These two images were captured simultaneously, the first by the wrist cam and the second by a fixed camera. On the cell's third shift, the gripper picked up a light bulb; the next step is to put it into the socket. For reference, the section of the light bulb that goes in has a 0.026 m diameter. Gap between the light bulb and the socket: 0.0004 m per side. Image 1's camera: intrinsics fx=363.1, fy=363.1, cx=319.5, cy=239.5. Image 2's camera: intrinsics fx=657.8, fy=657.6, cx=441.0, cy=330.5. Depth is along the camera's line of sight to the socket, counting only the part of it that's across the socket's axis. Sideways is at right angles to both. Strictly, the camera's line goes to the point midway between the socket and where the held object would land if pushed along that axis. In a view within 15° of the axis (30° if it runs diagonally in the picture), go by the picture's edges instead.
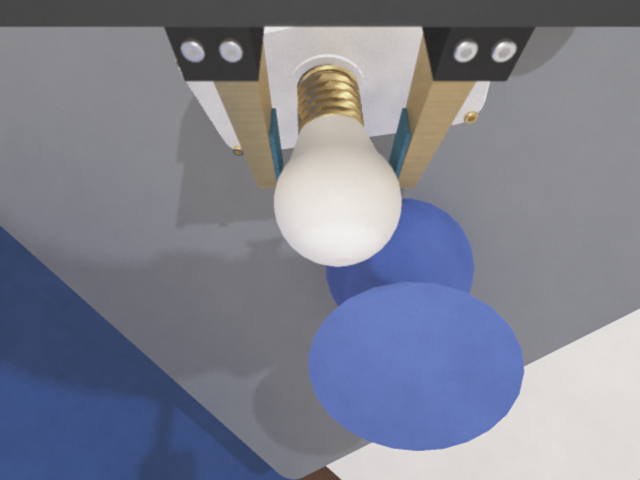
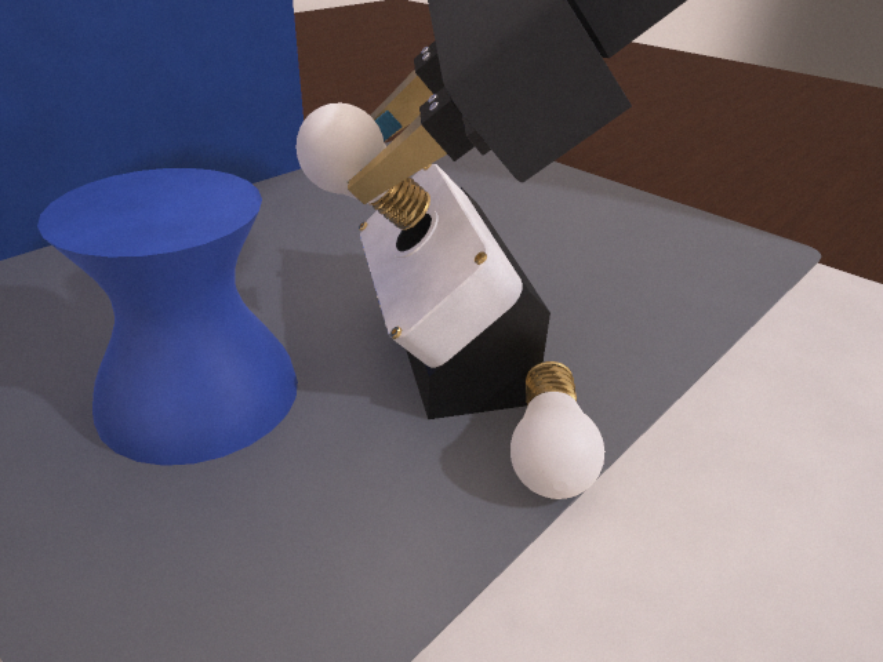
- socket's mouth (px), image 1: (326, 90)
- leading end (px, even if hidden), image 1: (327, 89)
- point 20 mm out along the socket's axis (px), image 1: (327, 124)
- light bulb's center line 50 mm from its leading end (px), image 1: (336, 193)
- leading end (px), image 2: (414, 211)
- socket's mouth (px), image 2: (413, 232)
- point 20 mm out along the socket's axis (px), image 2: (389, 209)
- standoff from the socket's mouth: 10.0 mm
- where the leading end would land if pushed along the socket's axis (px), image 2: (426, 222)
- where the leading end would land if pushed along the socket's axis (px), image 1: (327, 72)

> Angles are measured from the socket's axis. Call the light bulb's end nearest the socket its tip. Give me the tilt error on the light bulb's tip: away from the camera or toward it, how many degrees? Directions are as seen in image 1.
Toward the camera, 2°

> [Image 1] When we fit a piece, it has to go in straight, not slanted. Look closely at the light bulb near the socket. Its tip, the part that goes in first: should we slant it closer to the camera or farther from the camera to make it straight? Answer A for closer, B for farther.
B

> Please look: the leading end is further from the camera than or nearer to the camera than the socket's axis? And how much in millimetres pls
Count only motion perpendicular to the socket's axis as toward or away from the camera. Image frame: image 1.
nearer, 9.4 mm

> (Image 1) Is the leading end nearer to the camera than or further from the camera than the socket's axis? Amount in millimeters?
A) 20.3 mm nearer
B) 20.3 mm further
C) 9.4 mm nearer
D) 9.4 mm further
C

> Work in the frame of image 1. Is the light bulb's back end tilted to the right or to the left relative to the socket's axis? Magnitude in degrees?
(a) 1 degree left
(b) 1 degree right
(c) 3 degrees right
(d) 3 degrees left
c

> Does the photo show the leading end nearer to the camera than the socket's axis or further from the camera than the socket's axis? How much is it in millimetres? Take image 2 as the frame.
nearer, 3.7 mm

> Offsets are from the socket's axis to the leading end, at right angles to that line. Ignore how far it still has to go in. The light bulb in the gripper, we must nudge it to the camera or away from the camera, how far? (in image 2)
Away from the camera, 3.7 mm.
